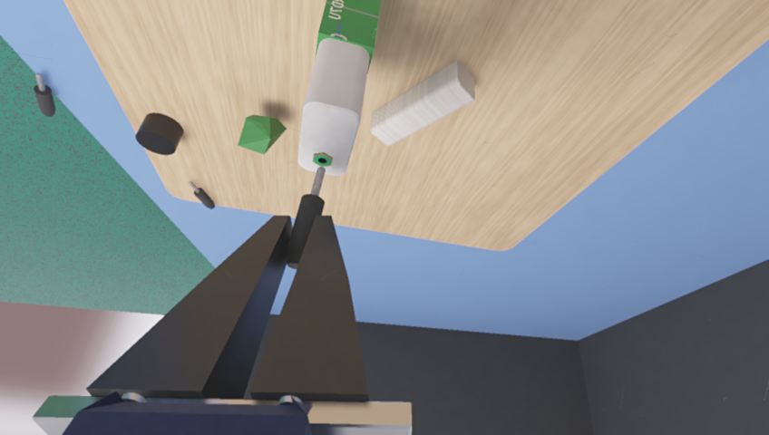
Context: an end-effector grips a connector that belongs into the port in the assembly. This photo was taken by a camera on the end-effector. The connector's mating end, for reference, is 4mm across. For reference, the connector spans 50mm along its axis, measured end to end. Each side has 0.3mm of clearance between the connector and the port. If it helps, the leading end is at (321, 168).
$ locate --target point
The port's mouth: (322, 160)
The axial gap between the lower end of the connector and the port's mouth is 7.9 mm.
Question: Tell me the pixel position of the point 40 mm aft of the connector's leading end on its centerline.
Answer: (301, 244)
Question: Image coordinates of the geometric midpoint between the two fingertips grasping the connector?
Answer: (305, 227)
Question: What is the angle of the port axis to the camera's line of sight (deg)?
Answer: 53°
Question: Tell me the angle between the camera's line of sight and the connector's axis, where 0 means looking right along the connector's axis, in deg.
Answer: 55°
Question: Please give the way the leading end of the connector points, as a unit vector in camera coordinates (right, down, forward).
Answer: [0.13, -0.86, 0.49]
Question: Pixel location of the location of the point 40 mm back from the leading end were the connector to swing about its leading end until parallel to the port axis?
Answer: (306, 245)
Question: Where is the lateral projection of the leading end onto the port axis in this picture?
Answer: (319, 173)
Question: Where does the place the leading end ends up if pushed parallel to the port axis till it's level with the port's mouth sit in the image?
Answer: (324, 155)
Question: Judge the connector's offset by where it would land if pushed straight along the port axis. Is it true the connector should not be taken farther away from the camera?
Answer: No
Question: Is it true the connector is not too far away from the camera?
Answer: Yes
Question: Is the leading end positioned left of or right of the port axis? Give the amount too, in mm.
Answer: Right, 0.4 mm
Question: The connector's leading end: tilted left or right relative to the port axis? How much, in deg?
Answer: Right, 3°
